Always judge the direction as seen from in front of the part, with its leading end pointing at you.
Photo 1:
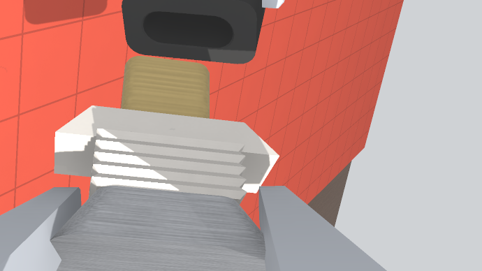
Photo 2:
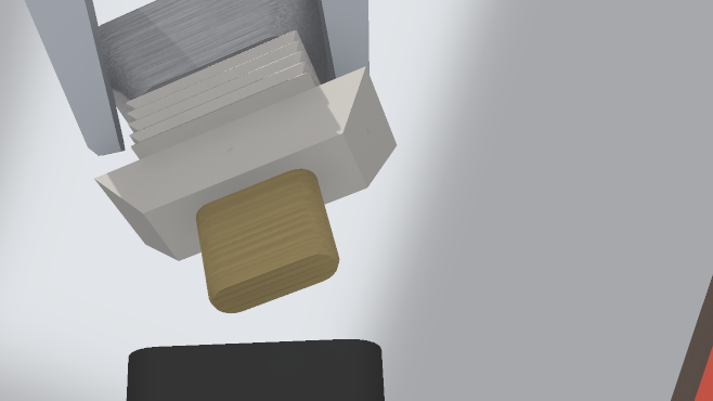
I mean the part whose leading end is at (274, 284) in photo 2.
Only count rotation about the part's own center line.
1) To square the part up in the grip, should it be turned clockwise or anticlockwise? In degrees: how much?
clockwise, 13.5°
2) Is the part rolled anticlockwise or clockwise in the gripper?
anticlockwise
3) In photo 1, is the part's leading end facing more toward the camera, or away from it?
away
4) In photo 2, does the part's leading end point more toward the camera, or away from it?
toward
